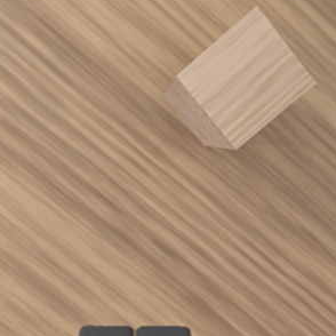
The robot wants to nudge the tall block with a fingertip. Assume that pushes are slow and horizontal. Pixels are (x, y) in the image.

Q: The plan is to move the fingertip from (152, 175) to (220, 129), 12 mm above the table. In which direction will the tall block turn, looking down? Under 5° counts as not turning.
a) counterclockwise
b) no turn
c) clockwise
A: a
